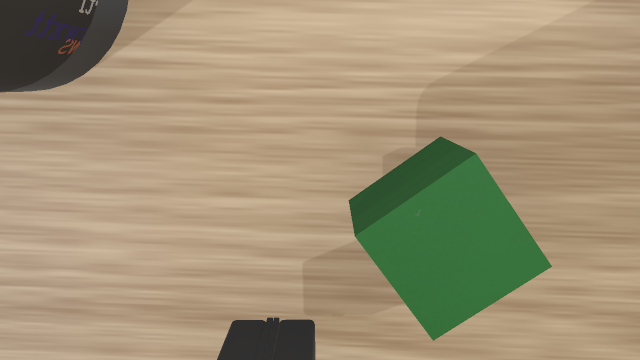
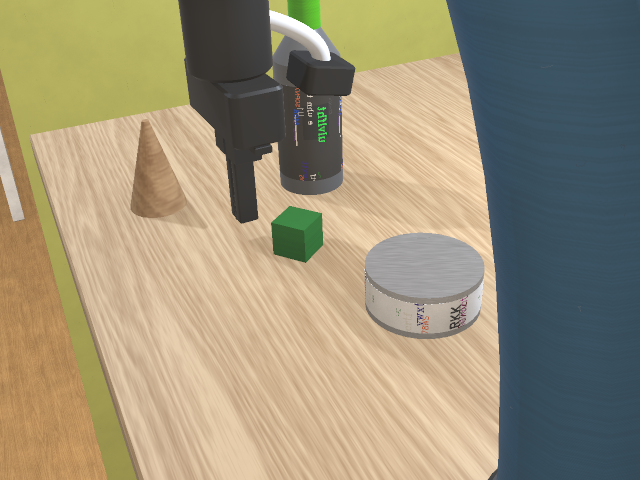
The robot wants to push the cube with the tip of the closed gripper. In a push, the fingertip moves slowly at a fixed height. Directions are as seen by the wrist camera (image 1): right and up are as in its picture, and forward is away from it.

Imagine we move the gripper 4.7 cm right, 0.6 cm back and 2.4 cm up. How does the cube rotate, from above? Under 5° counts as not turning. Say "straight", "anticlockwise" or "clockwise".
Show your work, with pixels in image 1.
The push goes from [274, 346] to [469, 256].
In image 1, it goes mostly right.
The center of mass is at [437, 229]. Projected to the push's height, it's at [441, 234].
The push's line passes below the center of mass.
Pushing right, below the center of mass, turns it counterclockwise.
Answer: anticlockwise
